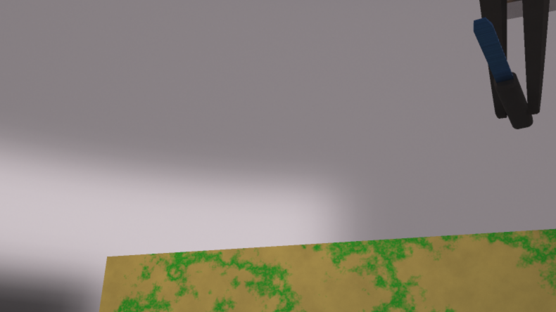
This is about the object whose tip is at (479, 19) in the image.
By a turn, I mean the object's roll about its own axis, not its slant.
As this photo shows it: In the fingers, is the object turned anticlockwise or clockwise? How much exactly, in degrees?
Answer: 6.1 degrees anticlockwise
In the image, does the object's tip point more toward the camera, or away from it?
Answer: Toward
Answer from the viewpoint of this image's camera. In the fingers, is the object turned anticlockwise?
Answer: Yes
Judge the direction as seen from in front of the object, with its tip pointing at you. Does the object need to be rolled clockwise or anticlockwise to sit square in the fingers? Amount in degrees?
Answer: 6.1 degrees clockwise
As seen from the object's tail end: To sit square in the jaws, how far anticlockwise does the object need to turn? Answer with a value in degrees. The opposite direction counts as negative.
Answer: 6.1
